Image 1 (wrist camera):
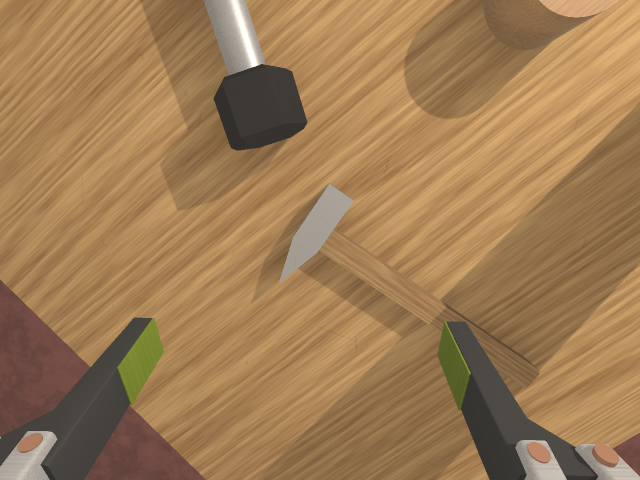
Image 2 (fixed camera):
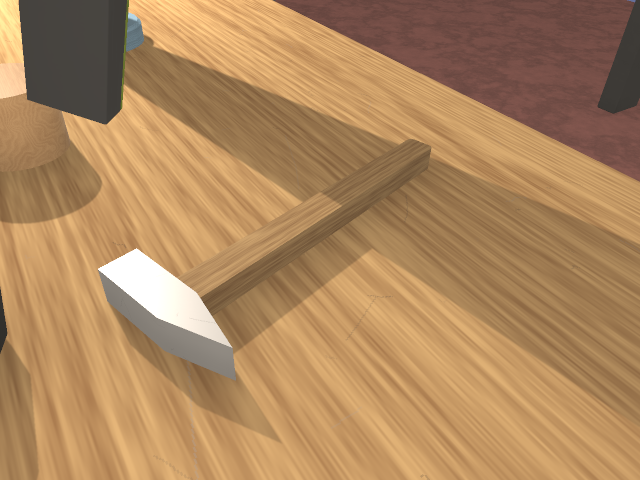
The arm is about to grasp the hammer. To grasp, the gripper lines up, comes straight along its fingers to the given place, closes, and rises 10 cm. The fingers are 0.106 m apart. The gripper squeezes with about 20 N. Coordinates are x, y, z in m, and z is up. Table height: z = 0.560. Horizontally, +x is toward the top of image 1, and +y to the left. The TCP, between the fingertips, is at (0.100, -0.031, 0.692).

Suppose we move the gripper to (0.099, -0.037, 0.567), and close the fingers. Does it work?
No

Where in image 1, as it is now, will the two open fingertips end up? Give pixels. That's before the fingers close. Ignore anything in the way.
(250, 258) and (392, 259)
